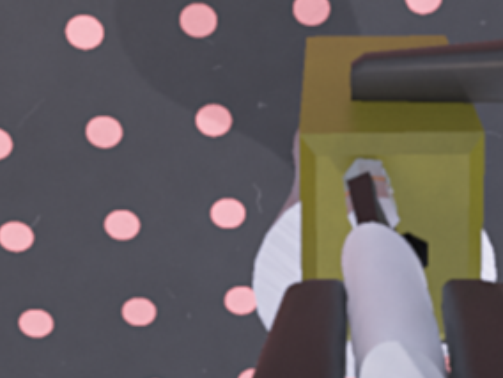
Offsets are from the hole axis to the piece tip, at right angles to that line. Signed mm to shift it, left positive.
-4 mm
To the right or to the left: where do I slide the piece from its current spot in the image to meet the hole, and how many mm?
To the right, 4 mm
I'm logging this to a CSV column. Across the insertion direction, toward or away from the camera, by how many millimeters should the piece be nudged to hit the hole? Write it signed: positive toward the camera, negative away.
-10
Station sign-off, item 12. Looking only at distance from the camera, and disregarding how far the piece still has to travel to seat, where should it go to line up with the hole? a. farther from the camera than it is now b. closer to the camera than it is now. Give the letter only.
a
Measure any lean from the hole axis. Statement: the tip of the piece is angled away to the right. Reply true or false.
false
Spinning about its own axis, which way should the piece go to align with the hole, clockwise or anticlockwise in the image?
It should go clockwise.
